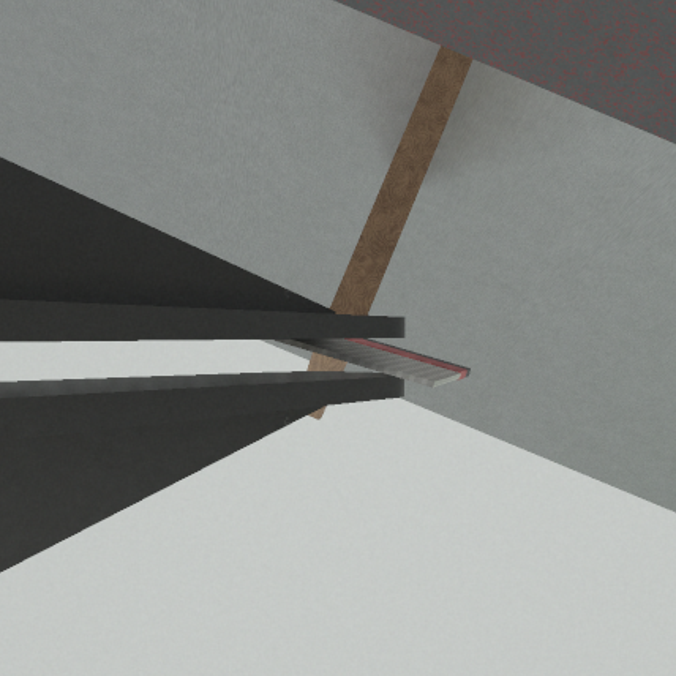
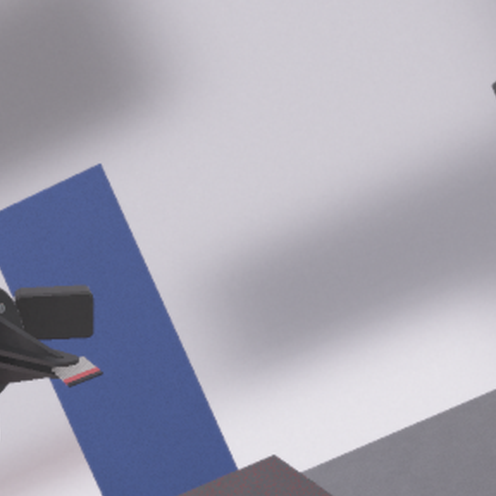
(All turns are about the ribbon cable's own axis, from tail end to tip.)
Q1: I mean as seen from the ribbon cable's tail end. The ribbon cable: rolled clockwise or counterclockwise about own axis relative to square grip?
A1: clockwise
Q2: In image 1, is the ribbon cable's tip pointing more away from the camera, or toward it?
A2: away
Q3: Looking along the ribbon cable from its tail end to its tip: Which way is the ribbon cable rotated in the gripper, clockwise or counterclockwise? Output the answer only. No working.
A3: clockwise
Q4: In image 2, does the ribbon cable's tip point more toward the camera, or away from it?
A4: toward
